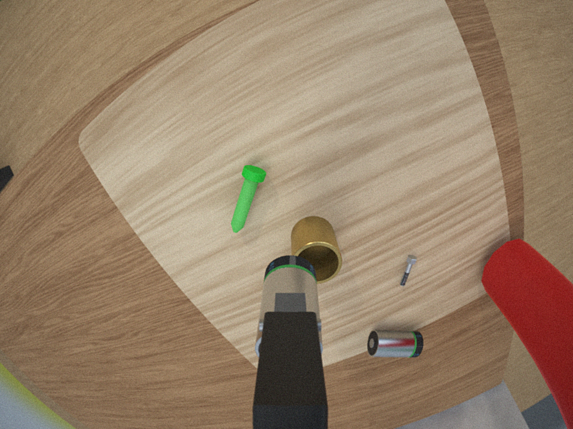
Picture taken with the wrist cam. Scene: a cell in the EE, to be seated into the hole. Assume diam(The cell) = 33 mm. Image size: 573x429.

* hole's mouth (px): (317,264)
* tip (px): (290,275)
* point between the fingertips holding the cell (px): (290,326)
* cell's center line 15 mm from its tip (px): (290,291)
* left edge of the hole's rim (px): (295,266)
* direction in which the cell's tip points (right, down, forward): [0.01, -0.44, 0.90]
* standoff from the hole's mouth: 34 mm
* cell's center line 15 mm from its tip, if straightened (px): (290,290)
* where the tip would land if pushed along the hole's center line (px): (290,248)
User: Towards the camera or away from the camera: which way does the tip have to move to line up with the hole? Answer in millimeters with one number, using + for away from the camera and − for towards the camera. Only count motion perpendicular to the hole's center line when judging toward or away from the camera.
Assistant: +16
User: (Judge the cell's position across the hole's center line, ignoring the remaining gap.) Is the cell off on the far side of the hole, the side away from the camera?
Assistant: No
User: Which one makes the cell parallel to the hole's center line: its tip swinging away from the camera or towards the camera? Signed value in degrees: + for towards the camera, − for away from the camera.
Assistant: -2
